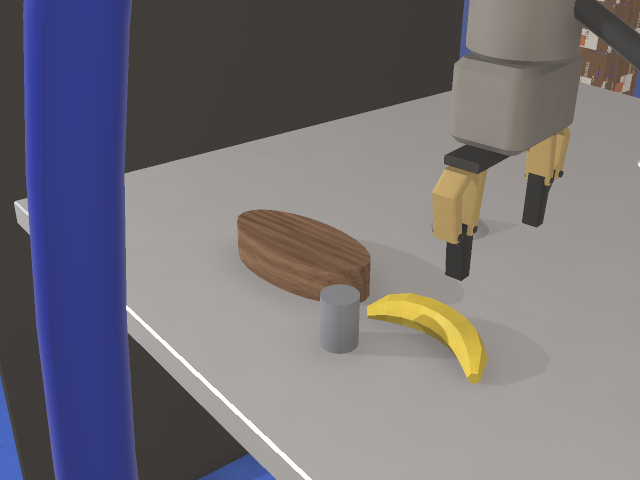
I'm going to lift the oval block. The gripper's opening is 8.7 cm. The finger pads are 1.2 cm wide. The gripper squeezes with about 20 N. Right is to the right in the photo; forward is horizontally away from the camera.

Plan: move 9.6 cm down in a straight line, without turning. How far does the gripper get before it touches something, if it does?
All the way
